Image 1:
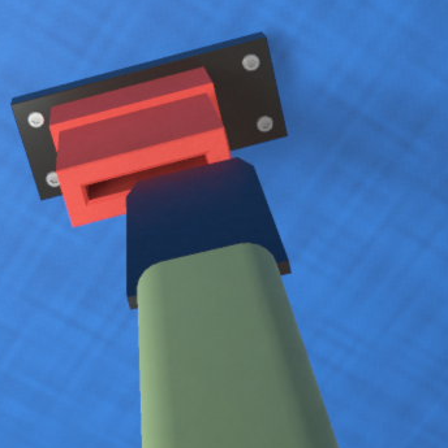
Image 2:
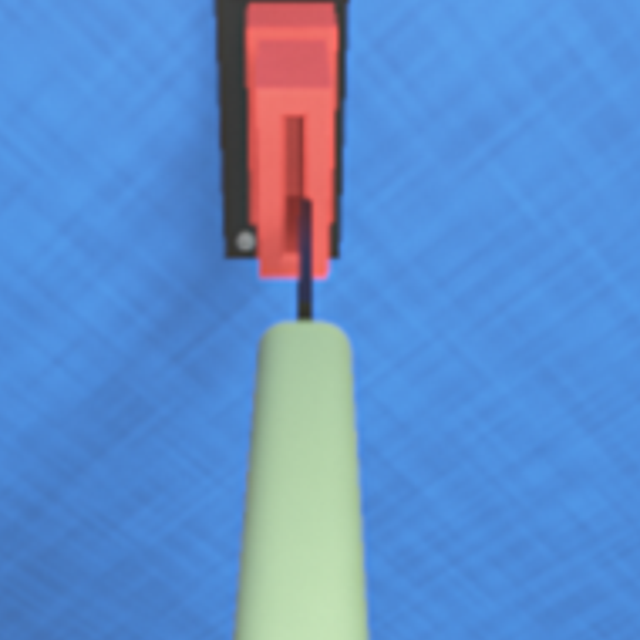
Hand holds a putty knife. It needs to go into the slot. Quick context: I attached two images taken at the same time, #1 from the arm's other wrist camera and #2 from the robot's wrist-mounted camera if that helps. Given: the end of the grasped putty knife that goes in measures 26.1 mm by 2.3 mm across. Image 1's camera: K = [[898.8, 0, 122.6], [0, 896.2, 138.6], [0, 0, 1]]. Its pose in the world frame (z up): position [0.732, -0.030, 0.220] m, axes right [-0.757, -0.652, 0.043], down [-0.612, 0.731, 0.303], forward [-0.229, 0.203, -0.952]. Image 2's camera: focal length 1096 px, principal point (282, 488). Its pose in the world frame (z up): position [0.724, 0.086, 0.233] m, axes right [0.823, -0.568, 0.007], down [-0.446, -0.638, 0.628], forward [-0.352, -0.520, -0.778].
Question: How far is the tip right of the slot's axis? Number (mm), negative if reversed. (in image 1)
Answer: 8.7
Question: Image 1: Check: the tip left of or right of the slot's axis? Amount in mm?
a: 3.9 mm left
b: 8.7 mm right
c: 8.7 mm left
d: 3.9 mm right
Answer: b
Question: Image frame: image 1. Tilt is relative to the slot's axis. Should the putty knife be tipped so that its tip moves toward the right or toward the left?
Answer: Its tip should move toward the left.
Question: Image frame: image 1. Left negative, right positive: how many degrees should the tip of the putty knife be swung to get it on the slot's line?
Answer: -3.0°
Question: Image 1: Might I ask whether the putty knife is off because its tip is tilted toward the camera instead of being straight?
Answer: Yes
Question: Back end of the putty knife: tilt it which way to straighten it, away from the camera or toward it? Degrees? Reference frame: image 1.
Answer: Toward the camera, 1.7°
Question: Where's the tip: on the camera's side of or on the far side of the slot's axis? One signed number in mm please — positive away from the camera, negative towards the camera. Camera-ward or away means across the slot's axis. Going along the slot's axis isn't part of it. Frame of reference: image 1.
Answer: -2.1
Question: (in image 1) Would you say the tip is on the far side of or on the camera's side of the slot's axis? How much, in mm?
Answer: Camera's side, 2.1 mm
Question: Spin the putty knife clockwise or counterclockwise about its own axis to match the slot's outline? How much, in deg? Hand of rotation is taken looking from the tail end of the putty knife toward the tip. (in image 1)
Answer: 0.0 degrees
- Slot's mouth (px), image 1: (147, 178)
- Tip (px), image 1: (188, 171)
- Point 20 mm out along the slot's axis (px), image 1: (154, 213)
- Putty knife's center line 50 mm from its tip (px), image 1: (210, 292)
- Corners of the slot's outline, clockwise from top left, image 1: (84, 187), (207, 154), (210, 170), (88, 201)
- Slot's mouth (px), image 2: (293, 190)
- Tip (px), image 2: (305, 251)
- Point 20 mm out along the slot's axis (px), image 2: (295, 238)
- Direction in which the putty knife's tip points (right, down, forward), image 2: [0.02, -0.59, 0.81]
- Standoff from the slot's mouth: 7.7 mm
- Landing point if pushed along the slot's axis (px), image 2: (304, 232)
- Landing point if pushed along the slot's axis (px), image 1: (184, 159)
